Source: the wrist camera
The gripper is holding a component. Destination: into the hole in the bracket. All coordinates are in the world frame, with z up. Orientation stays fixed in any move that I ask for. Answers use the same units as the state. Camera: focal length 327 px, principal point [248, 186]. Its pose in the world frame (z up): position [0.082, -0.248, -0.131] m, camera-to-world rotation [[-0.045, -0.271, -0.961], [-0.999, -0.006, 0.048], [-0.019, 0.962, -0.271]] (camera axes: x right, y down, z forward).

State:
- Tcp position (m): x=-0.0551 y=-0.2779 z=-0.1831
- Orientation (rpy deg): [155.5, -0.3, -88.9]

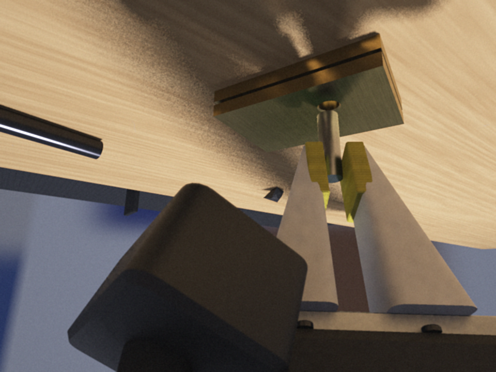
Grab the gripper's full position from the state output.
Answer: x=-0.0551 y=-0.2779 z=-0.1831

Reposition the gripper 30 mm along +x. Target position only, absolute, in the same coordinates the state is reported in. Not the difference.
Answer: x=-0.0251 y=-0.2779 z=-0.1831

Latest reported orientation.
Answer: [155.5, -0.3, -88.9]
